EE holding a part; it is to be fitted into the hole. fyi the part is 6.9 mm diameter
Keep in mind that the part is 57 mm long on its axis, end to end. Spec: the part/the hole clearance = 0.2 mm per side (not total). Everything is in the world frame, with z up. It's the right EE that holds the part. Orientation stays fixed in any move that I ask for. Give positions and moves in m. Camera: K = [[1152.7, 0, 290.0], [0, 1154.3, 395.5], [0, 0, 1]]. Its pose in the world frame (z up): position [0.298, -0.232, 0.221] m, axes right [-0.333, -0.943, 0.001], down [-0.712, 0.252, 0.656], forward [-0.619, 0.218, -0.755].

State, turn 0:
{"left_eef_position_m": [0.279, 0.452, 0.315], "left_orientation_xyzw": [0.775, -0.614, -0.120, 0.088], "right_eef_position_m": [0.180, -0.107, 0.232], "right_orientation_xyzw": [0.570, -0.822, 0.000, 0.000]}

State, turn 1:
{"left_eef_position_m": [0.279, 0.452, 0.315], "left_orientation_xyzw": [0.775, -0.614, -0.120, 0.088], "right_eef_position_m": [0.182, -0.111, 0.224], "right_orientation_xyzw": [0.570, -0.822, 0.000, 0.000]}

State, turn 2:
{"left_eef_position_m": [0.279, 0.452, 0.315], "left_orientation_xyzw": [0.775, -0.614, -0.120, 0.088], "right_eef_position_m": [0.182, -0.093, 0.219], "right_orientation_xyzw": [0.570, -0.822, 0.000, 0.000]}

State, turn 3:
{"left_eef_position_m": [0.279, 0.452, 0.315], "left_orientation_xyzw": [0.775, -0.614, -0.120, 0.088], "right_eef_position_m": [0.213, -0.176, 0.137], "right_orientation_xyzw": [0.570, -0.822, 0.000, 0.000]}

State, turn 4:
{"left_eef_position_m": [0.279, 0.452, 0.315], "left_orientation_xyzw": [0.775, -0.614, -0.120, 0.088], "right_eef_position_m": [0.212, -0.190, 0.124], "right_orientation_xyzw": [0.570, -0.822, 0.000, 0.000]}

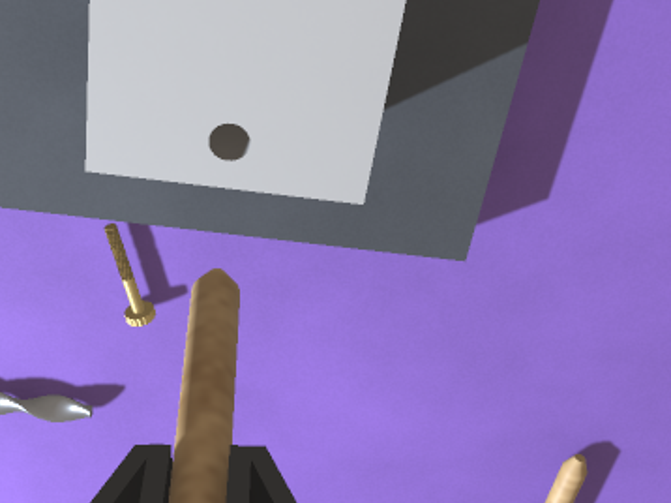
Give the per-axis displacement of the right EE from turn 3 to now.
[-0.001, -0.014, -0.013]

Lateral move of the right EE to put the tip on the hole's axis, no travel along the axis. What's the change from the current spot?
[-0.002, 0.001, 0.000]

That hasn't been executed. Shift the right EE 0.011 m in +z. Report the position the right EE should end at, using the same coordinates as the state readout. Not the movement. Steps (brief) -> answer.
Now at [0.212, -0.190, 0.124]
Move by [0.000, 0.000, 0.011]
x: 0.212 + 0.000 = 0.212
y: -0.190 + 0.000 = -0.190
z: 0.124 + 0.011 = 0.135
Answer: [0.212, -0.190, 0.135]
